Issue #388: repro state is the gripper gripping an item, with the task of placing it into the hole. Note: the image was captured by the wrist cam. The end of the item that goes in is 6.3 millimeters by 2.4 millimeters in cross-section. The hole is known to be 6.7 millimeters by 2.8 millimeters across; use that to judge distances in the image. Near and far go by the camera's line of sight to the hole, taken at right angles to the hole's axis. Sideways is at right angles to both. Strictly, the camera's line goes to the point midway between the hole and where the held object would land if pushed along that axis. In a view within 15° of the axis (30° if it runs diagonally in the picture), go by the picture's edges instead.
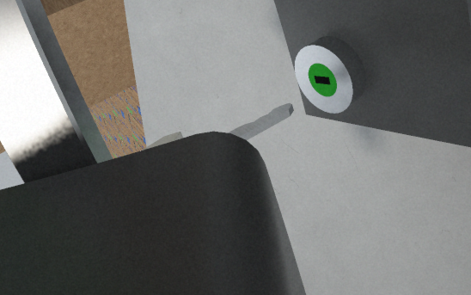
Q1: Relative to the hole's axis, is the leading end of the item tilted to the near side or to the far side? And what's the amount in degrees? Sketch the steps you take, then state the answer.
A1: If it were straight, the item would be seen about 54° from end-on
It's seen about 65° from end-on
Its rear end leans 65 - 54 = 11° to the far side, so its leading end points to the near side
Final answer: near side, 11°

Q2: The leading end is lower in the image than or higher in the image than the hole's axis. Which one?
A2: lower

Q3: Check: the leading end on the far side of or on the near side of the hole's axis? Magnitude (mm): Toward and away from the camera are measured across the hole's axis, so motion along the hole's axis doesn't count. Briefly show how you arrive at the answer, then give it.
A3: Leading end at x=291, y=106, hole at x=322, y=80
Gap along the axis ≈ 11.5 mm
Pushed straight in, it lands at x=313, y=91
Its miss has a component of 13.6 px to the far side
Scale that way ≈ 1.9 px/mm
Offset = 13.6 / 1.9 = 7.2 mm
Final answer: far side, 7.2 mm
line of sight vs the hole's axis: 48°
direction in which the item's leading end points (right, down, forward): [0.88, -0.42, 0.22]
